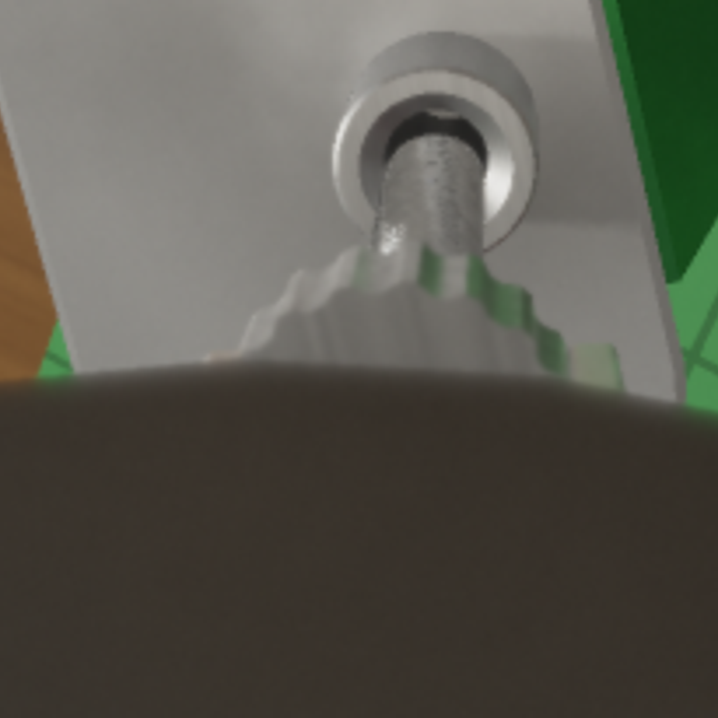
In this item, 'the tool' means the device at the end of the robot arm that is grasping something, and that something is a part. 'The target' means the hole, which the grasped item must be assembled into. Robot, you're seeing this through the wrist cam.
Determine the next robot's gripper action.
It's lined up and straight, so push it straight in.
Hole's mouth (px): (435, 167)
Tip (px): (435, 182)
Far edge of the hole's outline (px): (428, 218)
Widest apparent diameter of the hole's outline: 106 px
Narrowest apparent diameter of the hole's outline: 102 px
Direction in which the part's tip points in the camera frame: [0.01, -0.16, 0.99]
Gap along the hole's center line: 3.8 mm
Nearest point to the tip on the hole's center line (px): (433, 181)
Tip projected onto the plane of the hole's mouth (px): (437, 168)
